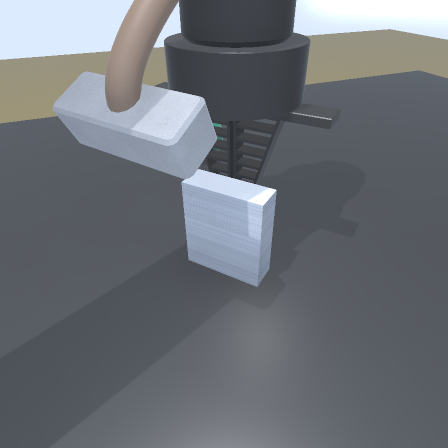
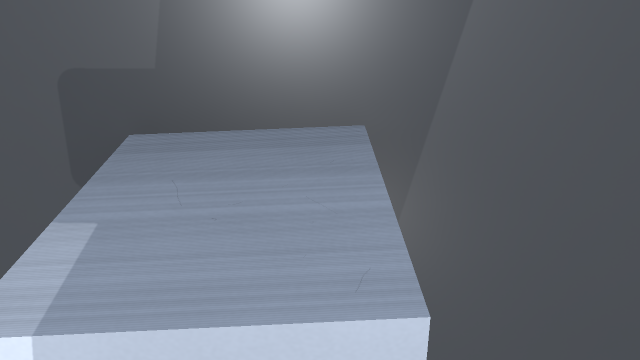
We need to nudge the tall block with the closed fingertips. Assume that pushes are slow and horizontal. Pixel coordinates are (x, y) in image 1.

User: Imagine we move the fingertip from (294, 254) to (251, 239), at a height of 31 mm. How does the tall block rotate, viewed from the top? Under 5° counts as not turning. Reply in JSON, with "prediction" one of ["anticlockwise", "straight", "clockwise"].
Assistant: {"prediction": "straight"}
